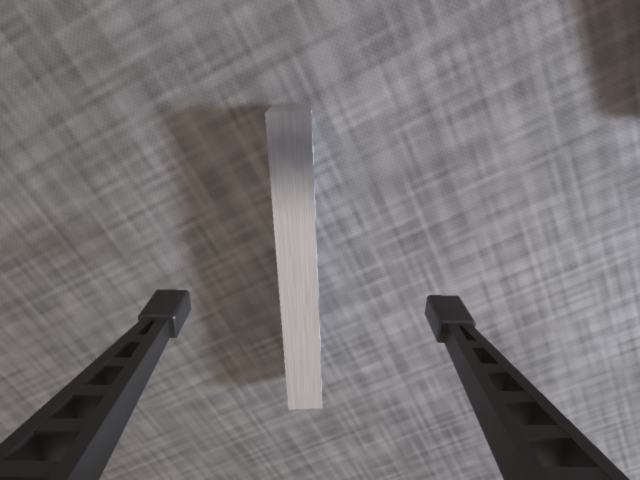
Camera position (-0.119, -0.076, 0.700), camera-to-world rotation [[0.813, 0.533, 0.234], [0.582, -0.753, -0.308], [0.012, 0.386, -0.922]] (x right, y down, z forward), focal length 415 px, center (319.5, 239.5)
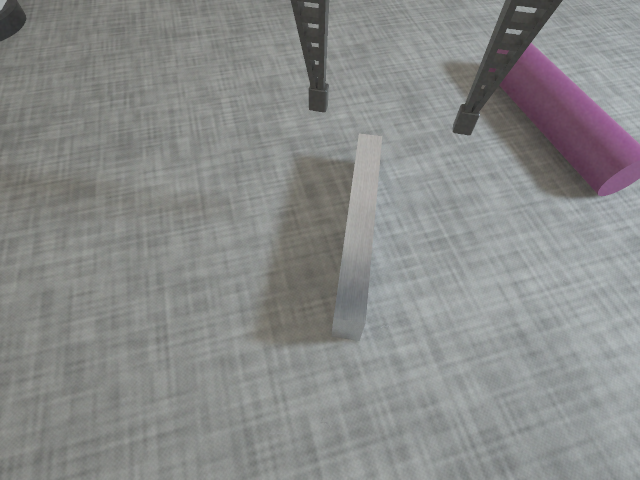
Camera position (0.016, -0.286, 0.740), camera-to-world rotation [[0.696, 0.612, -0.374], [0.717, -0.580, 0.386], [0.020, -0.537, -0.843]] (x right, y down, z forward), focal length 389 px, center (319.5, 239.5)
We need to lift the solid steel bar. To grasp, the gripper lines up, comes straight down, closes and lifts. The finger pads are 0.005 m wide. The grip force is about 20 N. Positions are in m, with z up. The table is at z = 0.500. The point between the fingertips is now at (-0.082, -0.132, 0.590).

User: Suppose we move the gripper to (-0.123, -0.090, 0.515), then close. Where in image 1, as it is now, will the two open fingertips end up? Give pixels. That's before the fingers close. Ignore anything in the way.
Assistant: (202, 86) and (374, 91)

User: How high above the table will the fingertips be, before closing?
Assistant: 0.015 m

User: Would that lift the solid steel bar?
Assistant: No.

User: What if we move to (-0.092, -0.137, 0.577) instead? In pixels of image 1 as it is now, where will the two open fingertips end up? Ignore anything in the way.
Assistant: (168, 274) and (384, 278)

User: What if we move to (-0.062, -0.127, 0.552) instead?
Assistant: (267, 266) and (447, 270)

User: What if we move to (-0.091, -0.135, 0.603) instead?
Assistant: (145, 315) and (407, 320)

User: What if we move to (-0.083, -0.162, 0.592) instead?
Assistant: (142, 367) and (365, 370)

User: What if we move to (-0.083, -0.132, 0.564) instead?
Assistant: (208, 261) and (406, 266)

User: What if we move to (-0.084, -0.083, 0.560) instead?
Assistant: (279, 145) and (493, 151)
